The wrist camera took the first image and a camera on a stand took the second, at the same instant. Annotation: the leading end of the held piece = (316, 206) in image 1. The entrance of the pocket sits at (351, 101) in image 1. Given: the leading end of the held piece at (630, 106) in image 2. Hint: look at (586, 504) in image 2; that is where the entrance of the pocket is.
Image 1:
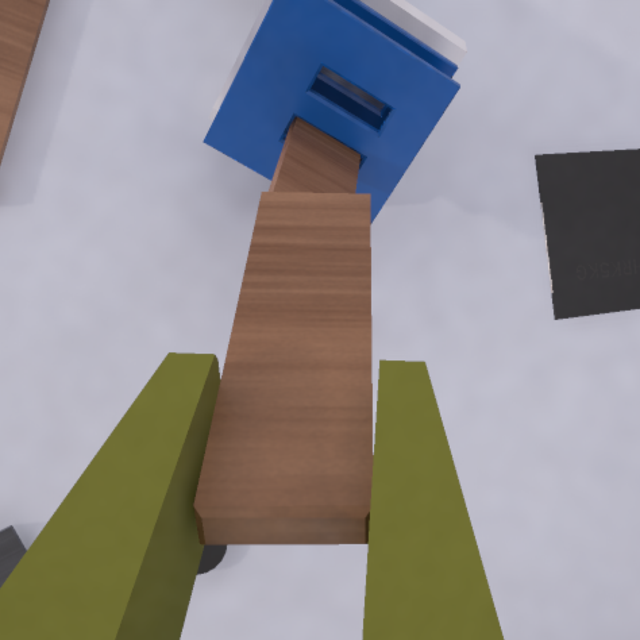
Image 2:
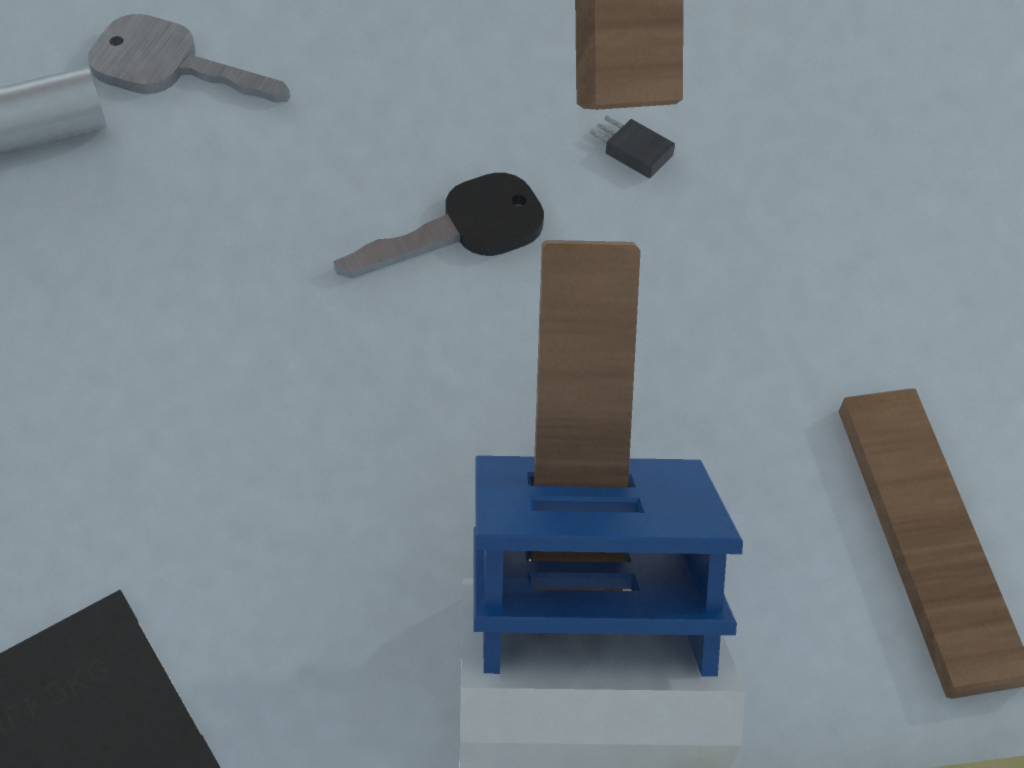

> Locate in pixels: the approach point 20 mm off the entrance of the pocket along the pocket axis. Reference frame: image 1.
(345, 130)
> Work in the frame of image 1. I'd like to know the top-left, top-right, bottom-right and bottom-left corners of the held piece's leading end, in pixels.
(267, 194), (365, 196), (365, 217), (268, 216)
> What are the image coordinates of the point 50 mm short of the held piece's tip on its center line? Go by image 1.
(299, 384)
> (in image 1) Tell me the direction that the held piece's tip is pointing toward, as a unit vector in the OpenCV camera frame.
[-0.04, -0.62, 0.78]
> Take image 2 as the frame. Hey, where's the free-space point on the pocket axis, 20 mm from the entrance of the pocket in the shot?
(590, 400)
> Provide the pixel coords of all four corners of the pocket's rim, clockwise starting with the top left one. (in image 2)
(533, 496), (636, 498), (640, 511), (535, 509)
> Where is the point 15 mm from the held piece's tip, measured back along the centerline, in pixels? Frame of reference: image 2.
(629, 14)
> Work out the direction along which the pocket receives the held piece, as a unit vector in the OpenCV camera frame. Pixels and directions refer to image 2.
[-0.03, 0.97, 0.26]
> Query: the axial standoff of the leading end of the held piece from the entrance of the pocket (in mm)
72.8 mm
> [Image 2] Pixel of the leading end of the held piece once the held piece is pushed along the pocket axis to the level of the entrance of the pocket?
(610, 512)
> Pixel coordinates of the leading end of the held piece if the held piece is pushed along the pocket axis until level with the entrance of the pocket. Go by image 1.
(345, 76)
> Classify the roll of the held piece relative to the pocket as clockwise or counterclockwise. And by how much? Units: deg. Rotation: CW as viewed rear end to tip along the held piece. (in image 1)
counterclockwise, 29.9°
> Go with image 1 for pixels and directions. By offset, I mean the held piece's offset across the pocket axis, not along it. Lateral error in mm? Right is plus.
-2.5 mm
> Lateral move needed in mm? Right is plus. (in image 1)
2.5 mm
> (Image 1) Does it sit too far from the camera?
No.
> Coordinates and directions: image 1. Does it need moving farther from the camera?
Yes.
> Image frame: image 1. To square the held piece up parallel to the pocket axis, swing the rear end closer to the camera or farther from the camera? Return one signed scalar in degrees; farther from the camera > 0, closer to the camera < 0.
-0.9
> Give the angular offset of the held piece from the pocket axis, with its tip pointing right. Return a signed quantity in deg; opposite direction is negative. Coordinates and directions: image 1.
-2.9
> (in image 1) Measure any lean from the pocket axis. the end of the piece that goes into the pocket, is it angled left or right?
left
